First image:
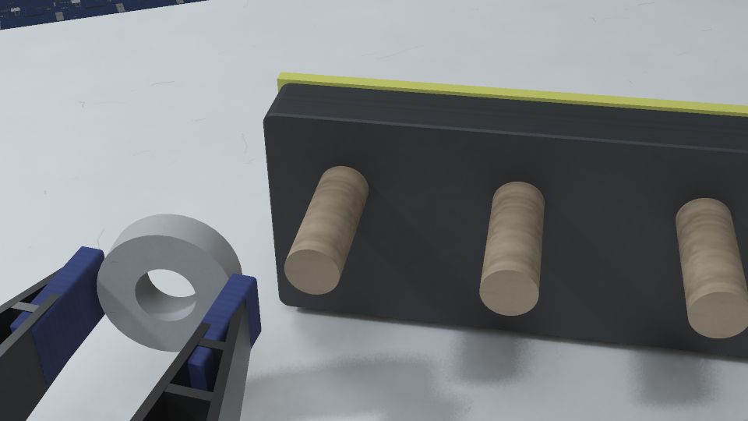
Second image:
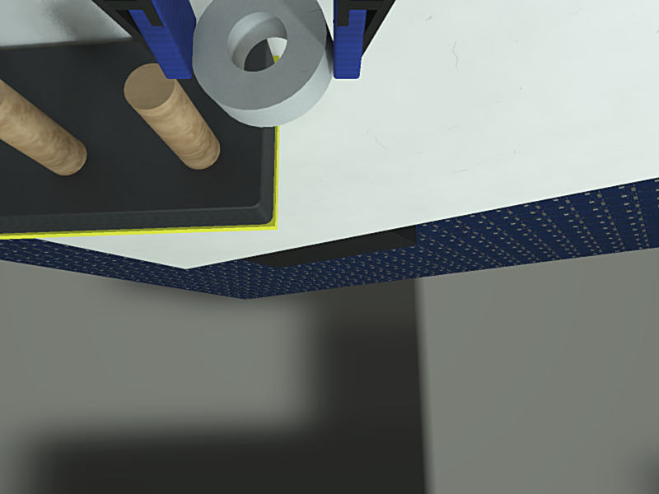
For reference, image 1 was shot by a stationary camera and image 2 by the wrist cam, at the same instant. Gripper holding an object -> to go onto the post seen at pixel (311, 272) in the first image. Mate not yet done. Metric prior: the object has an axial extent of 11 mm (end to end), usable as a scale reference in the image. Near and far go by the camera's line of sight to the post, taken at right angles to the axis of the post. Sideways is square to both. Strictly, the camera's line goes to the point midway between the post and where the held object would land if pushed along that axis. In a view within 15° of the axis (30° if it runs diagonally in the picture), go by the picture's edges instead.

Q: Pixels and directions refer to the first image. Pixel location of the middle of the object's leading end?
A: (176, 272)
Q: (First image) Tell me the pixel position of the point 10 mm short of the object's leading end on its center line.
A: (166, 292)
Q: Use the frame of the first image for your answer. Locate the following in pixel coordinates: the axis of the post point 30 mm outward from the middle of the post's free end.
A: (282, 349)
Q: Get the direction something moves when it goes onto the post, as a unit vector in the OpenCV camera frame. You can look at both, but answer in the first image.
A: [0.18, -0.56, 0.81]
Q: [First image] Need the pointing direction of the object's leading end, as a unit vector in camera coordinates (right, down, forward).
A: [0.07, -0.47, 0.88]
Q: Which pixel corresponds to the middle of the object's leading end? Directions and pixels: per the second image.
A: (271, 64)
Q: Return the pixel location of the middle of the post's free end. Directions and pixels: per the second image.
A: (149, 86)
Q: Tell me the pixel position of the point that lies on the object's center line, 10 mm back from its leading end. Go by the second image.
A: (258, 44)
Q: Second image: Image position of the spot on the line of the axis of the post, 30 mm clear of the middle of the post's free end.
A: (88, 10)
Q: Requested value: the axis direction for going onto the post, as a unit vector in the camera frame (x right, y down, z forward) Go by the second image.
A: [0.09, 0.25, 0.96]
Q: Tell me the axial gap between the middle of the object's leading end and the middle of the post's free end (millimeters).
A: 3.9
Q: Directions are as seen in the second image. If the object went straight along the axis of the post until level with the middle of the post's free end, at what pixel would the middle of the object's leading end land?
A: (274, 73)
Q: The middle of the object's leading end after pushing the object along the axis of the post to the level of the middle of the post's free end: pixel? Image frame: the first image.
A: (181, 263)
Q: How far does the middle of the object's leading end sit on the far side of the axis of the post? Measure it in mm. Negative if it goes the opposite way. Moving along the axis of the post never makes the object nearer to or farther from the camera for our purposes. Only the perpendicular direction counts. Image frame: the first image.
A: 16.7
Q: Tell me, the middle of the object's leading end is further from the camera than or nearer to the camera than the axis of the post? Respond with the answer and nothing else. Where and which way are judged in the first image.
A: further
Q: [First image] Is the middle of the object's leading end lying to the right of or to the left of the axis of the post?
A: left
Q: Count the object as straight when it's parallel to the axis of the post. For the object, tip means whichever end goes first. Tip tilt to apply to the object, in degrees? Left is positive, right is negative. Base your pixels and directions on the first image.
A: -3°
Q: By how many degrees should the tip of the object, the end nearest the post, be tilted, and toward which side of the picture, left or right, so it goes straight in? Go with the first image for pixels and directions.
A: 3° to the right
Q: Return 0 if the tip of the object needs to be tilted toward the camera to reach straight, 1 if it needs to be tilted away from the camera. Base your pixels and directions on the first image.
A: 0
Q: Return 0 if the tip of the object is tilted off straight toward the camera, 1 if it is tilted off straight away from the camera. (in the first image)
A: 1
